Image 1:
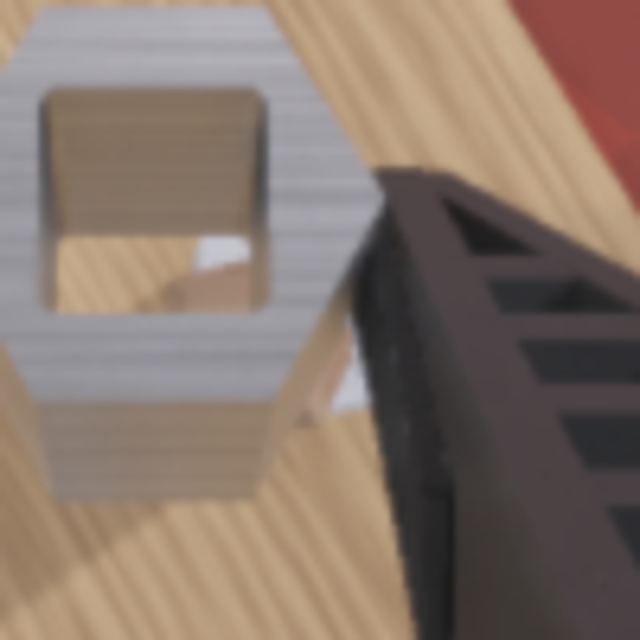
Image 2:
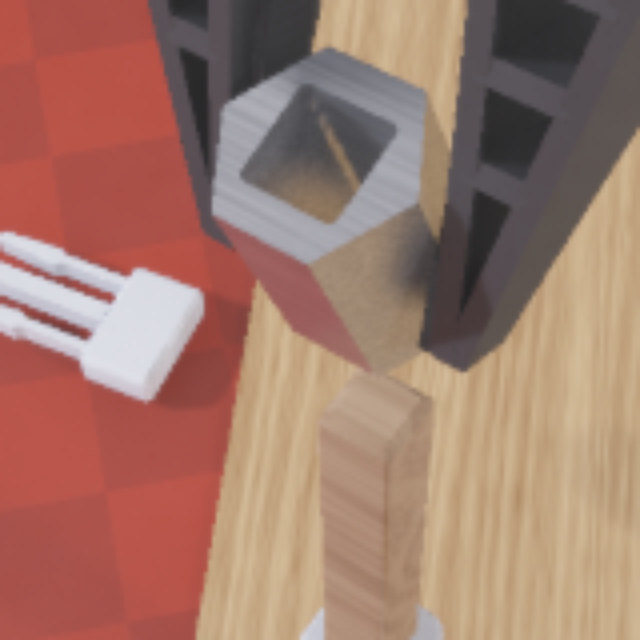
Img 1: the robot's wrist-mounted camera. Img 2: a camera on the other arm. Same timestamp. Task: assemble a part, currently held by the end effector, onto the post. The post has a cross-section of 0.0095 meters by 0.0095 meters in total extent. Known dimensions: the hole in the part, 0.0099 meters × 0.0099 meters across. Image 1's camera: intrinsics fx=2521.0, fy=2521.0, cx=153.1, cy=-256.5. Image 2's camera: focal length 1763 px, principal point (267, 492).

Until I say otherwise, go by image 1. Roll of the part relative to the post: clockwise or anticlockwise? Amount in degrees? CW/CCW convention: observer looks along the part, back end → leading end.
clockwise, 2 deg

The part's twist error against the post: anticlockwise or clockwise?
The twist error is clockwise.

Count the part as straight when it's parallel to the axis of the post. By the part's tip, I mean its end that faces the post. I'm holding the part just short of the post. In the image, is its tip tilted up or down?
Down

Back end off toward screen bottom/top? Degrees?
Toward screen top, 16°

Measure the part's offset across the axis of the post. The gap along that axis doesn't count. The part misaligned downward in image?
No

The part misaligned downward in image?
No

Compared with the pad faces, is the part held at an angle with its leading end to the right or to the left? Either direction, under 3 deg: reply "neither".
neither

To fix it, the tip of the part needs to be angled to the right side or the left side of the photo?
It needs to be angled to the right side.

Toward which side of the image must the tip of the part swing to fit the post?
Right
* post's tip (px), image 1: (243, 353)
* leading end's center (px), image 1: (153, 330)
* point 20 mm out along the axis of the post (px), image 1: (217, 373)
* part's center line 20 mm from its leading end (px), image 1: (153, 221)
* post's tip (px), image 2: (376, 405)
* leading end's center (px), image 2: (386, 279)
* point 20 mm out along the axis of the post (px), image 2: (379, 297)
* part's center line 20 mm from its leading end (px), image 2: (330, 175)
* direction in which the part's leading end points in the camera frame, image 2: [0.29, 0.32, 0.90]
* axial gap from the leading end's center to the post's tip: 28.1 mm
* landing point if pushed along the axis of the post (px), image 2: (381, 435)
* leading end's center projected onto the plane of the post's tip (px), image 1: (201, 308)
